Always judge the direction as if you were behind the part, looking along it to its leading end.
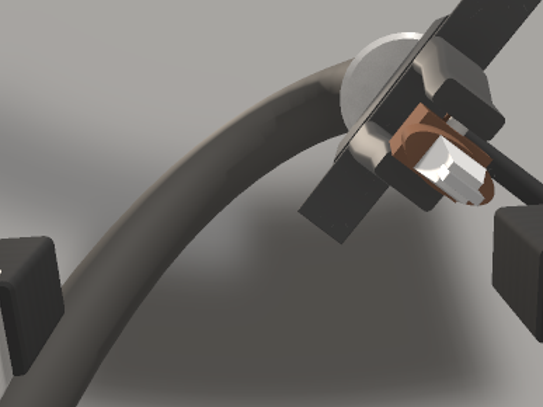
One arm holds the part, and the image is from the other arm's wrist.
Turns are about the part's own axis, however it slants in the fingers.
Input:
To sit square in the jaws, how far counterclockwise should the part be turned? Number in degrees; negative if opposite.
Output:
0
